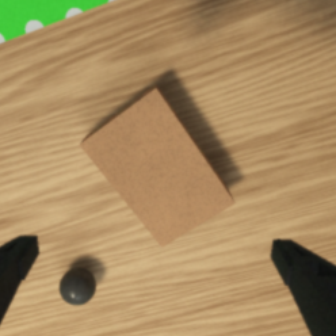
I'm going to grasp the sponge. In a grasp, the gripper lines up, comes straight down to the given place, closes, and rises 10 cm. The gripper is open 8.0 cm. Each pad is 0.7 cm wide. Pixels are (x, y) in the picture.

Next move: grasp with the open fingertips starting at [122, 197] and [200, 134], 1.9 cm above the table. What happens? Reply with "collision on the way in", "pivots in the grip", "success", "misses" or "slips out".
success
